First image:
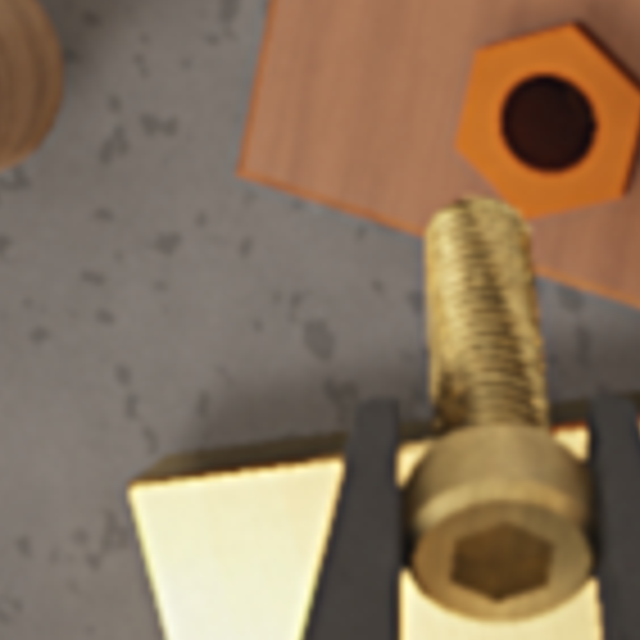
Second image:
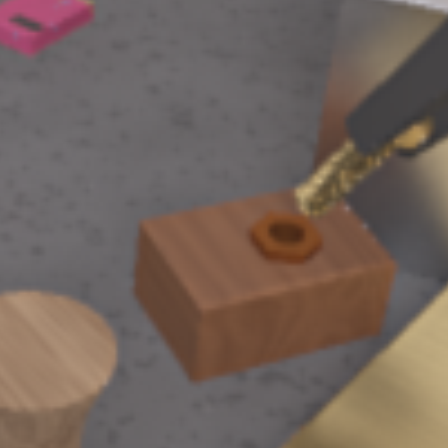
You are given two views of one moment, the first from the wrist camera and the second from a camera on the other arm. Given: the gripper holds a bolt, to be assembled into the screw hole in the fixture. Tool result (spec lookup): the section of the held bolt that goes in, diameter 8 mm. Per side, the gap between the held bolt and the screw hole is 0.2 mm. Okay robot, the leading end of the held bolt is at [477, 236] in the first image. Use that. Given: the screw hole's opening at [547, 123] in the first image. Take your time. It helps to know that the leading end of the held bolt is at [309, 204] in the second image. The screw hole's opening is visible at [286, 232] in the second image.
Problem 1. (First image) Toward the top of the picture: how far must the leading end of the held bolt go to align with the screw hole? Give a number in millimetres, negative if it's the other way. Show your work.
Tip at [477, 236], screw hole at [547, 123]
Gap along the axis ≈ 12.7 mm
Pushed straight in, it lands at [528, 199]
Its miss has a component of 77.3 px toward the bottom of the picture
Scale that way ≈ 12.09 px/mm
Offset = 77.3 / 12.09 = 6.4 mm
So: 6.4
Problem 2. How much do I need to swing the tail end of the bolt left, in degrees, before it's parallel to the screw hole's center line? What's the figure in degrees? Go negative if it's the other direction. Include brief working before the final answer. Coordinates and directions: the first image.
Tip at [477, 236]
30 mm back along its center line: [499, 521]
If it were straight, that would be at [322, 349]
The difference has a component of 155.5 px right
At about 15.06 px/mm, that's 155.5 / 15.06 = 10.3 mm
Its tail end leans asin(10.3 / 30) = 20° that way, so its tip points left
So: 20
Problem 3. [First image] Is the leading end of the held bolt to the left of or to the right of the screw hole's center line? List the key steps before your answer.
Tip at [477, 236], screw hole at [547, 123]
Gap along the axis ≈ 12.7 mm
Pushed straight in, it lands at [528, 199]
Its miss has a component of 18.4 px left
Scale that way ≈ 11.91 px/mm
Offset = 18.4 / 11.91 = 1.5 mm
So: Left
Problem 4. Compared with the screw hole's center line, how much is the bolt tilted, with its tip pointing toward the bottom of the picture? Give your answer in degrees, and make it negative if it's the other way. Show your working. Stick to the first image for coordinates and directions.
Tip at [477, 236]
30 mm back along its center line: [499, 521]
If it were straight, that would be at [322, 349]
The difference has a component of 172.4 px toward the bottom of the picture
At about 15.22 px/mm, that's 172.4 / 15.22 = 11.3 mm
Its tail end leans asin(11.3 / 30) = 22° that way, so its tip points toward the top of the picture
So: -22
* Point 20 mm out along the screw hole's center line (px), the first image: [466, 175]
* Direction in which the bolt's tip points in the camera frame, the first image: [0.00, -0.53, 0.85]
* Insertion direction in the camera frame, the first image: [0.38, -0.16, 0.91]
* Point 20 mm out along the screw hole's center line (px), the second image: [299, 159]
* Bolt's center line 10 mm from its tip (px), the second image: [338, 176]
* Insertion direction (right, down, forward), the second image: [-0.08, 0.73, 0.68]
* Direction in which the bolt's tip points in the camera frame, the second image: [-0.57, 0.53, 0.63]
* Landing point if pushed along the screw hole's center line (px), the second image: [300, 250]
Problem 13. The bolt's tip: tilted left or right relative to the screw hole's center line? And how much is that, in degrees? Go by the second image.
31° left
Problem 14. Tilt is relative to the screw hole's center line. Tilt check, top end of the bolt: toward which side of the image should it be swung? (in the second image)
Left
